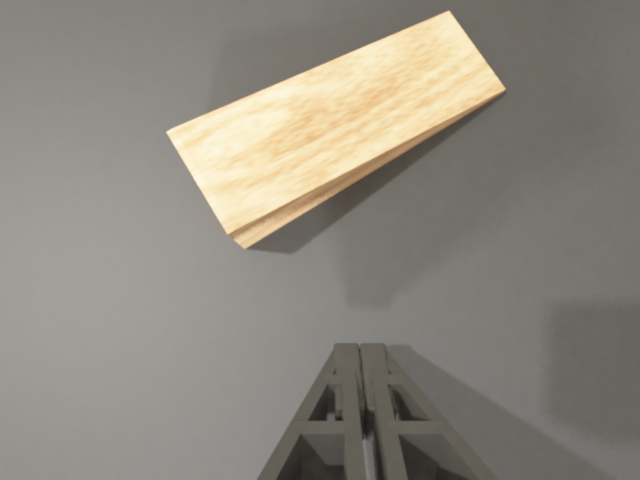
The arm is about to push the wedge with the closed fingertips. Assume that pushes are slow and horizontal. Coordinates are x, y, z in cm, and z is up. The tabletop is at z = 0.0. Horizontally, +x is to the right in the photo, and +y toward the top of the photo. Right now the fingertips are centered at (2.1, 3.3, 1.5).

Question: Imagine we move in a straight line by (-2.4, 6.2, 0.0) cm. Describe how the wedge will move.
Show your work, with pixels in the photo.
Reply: The push goes from (358, 358) to (277, 144).
In the photo, it goes mostly up.
The center of mass is at (314, 138). Projected to the push's height, it's at (313, 131).
The push's line passes left of the center of mass.
Pushing up, left of the center of mass, turns it clockwise.
Answer: It slides, and turns clockwise by about 20° (seen from above).

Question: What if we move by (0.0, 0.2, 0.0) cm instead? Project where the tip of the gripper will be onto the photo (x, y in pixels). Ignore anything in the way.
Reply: (358, 352)

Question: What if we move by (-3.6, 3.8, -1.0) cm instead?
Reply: (240, 232)
